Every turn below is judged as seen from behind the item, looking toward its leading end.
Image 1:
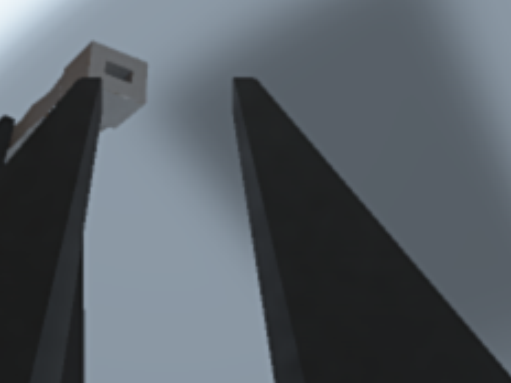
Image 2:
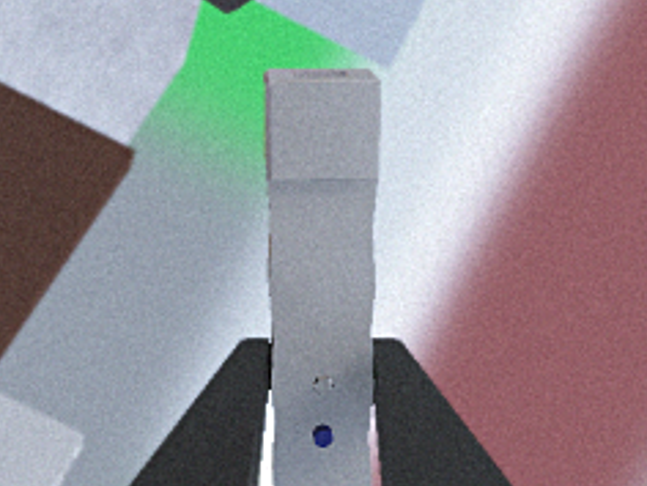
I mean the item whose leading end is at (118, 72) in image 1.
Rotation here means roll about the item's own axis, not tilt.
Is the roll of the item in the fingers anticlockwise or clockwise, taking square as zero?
Clockwise
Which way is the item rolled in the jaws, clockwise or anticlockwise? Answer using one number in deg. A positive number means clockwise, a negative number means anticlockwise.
5
